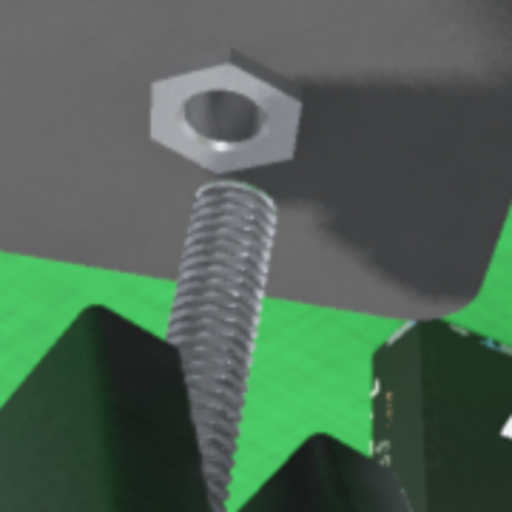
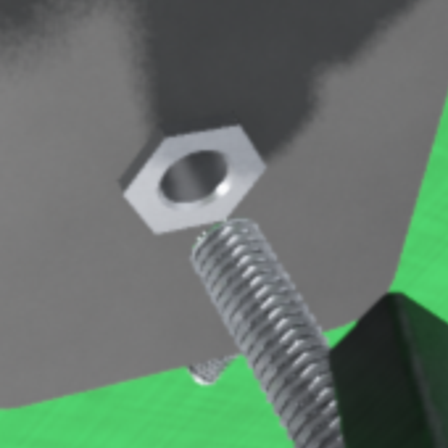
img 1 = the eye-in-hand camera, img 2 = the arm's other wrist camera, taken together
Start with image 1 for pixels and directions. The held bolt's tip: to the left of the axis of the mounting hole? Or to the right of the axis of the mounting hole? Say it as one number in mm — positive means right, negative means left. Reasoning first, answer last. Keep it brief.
Tip at (236, 201), mounting hole at (223, 120)
Gap along the axis ≈ 13.7 mm
Pushed straight in, it lands at (245, 116)
Its miss has a component of 21.3 px right
Scale that way ≈ 7.89 px/mm
Offset = 21.3 / 7.89 = 2.7 mm
Answer: 2.7
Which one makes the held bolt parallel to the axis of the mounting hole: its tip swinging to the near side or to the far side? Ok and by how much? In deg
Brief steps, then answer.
If it were straight, the held bolt would be seen about 52° from end-on
It's seen about 59° from end-on
Its tail end leans 59 - 52 = 7° to the far side, so its tip points to the near side
Answer: 7 degrees to the far side
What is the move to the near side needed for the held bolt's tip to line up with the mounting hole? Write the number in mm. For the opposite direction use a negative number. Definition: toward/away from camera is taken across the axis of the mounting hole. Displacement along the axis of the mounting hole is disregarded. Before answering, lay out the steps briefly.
Image 1: tip at (236, 201), mounting hole at (223, 120)
Image 2: tip at (222, 241), mounting hole at (196, 180)
Let g be the gap along the axis, d the offset away from image 1's camera, and s the offset to the right in image 1
s ≈ 2.7 mm
In image 1 it looks 9.3 mm out along the axis: 0.75 g + 0.66 d - 0.01 s = 9.3
In image 2 it looks -0.3 mm across the axis (right is positive): 0.92 d + 0.39 s = -0.3
Solving: g = 13.7 mm, d = -1.5 mm
Answer: -1.5
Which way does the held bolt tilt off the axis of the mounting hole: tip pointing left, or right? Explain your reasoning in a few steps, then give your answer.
Tip at (236, 201)
20 mm back along its center line: (206, 359)
If it were straight, that would be at (221, 351)
The difference has a component of 14.4 px left
At about 9.46 px/mm, that's 14.4 / 9.46 = 1.5 mm
Its tail end leans asin(1.5 / 20) = 4° that way, so its tip points right
Answer: Right
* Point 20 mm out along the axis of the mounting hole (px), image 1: (207, 249)
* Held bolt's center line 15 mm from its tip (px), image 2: (278, 336)
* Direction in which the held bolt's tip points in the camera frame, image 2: [-0.43, -0.58, 0.69]
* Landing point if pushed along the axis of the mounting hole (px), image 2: (188, 168)
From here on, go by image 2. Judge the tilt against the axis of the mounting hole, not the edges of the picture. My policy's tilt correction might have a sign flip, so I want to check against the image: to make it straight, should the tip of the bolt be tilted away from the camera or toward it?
The tip should be tilted away from the camera.
